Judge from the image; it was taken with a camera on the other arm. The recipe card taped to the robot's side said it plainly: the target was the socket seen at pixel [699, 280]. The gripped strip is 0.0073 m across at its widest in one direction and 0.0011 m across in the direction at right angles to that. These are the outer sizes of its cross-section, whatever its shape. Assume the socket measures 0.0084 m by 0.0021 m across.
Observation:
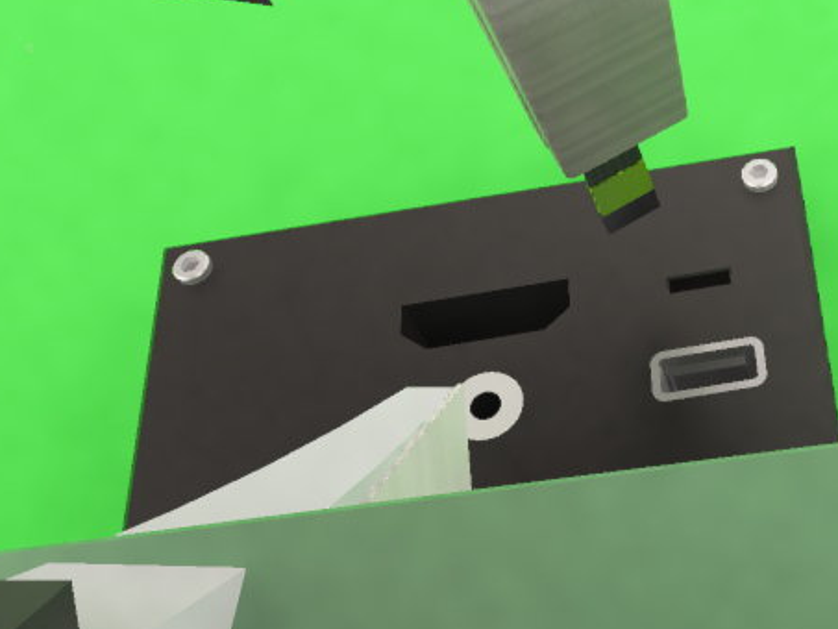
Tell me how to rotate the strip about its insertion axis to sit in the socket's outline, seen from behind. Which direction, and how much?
Clockwise, 25 degrees
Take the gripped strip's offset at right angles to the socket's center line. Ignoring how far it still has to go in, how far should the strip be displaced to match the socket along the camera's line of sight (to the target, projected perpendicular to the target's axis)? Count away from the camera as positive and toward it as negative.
-2.9 mm
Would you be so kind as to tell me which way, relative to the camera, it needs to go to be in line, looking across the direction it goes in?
Toward the camera
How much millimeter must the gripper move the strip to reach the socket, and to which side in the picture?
5.5 mm to the right
